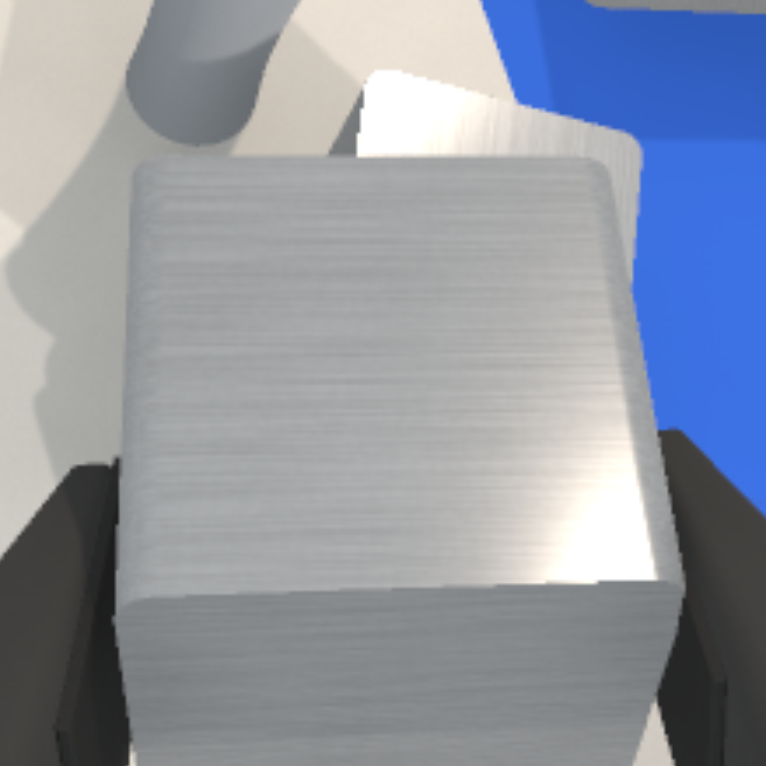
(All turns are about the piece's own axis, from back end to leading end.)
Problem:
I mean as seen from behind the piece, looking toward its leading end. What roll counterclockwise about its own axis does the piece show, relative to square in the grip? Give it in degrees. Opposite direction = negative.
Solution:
-4
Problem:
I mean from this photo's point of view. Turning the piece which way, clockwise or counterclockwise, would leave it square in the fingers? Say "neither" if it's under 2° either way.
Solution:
counterclockwise
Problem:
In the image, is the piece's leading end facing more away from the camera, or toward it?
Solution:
away
